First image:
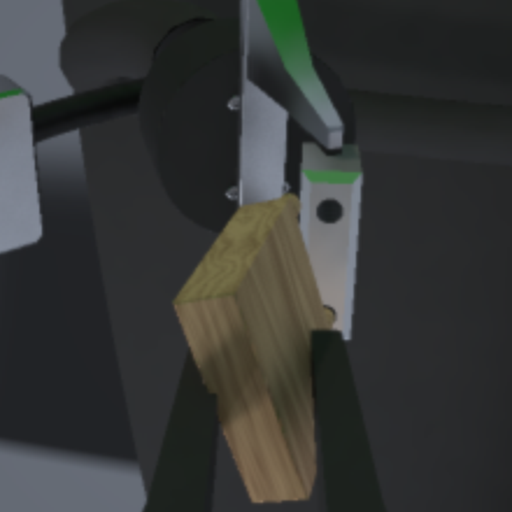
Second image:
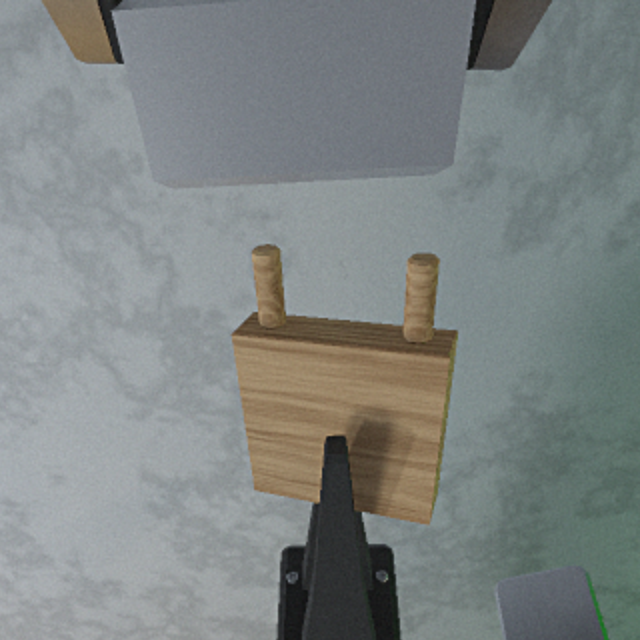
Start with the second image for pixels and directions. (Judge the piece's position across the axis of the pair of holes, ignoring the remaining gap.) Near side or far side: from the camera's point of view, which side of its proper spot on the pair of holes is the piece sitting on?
Near side
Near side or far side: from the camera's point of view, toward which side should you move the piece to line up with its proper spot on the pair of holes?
Far side
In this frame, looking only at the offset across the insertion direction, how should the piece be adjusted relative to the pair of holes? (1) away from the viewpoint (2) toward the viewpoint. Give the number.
1
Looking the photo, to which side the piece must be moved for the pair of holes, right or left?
Left
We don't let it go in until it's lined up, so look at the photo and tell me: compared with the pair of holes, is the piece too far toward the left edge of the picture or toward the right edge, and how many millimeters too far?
Toward the right edge, 7.2 mm
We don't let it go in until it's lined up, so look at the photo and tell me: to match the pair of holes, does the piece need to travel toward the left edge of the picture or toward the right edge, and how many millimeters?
Toward the left edge, 7.2 mm
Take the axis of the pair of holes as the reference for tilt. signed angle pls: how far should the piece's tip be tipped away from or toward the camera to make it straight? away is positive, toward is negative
-10°
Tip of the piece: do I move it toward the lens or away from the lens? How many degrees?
Toward the lens, 10°
